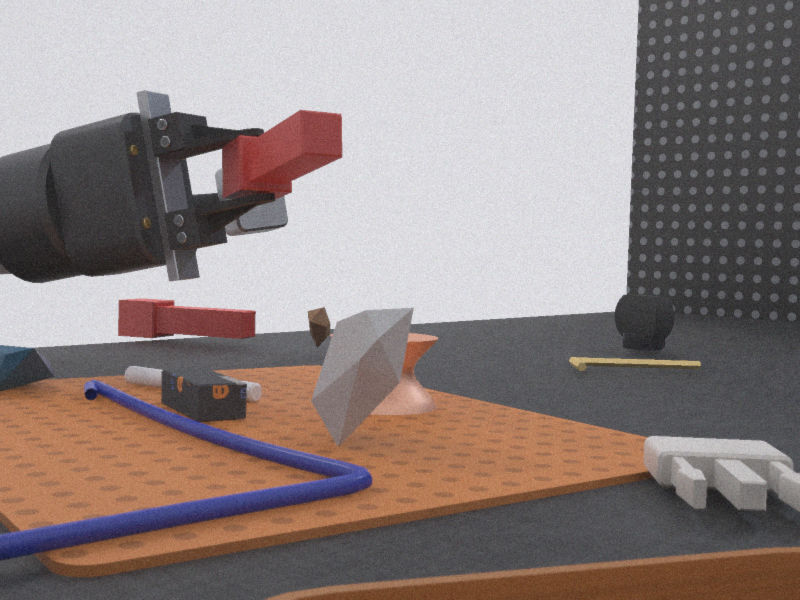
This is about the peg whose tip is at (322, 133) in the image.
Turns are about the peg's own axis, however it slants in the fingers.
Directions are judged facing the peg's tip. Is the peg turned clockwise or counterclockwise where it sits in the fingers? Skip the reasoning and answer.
Clockwise
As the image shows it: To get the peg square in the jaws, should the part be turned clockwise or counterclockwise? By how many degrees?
Counterclockwise, 9 deg
